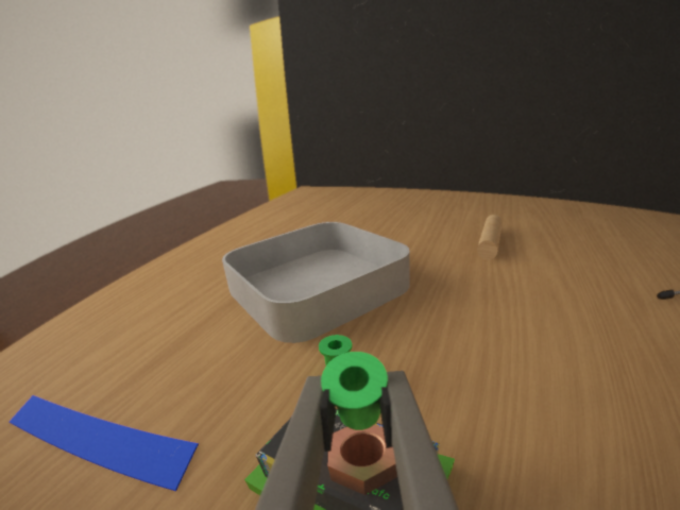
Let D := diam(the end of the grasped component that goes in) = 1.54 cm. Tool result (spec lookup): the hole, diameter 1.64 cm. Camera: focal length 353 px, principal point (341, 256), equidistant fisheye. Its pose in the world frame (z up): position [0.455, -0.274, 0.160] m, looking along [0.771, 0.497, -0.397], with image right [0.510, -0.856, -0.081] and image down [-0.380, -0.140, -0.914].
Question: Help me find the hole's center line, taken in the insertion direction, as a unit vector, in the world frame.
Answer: [0.00, 0.00, -1.00]
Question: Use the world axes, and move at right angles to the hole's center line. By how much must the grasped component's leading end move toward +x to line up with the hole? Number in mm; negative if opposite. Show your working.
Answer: Move to the right ≈ 0.0 mm, along [0.53, -0.85, 0.00]
Move further from the camera ≈ -6.4 mm, along [0.85, 0.53, 0.00]
x: 0.0 × 0.53 + -6.4 × 0.85 = -5.4 mm
=> -5.4
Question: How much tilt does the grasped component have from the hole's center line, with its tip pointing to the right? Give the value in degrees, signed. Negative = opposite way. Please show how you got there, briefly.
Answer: Tip at (359, 411)
20 mm back along its center line: (355, 387)
If it were straight, that would be at (356, 373)
The difference has a component of 2.4 px to the left
At about 3.02 px/mm, that's 2.4 / 3.02 = 0.8 mm
Its top leans asin(0.8 / 20) = 2° that way, so its tip points to the right
=> 2
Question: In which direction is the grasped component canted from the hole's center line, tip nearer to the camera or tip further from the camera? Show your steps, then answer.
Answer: If it were straight, the grasped component would be seen about 41° from end-on
It's seen about 25° from end-on
Its top leans 41 - 25 = 16° nearer to the camera, so its tip points further from the camera
=> Further
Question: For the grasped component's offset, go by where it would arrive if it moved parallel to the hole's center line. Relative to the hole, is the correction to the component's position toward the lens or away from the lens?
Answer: Toward the lens
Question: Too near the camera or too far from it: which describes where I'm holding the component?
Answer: Too far from it.
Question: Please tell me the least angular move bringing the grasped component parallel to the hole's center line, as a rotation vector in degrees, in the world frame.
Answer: [-7, 16, 0]
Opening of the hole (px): (362, 448)
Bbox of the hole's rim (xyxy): [341, 432, 383, 465]
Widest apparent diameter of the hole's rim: 42 px
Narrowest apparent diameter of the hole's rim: 33 px
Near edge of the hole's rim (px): (363, 465)
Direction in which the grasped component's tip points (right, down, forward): [0.11, 0.76, 0.65]
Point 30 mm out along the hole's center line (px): (358, 397)
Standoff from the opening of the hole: 15.5 mm
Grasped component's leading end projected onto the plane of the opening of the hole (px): (361, 436)
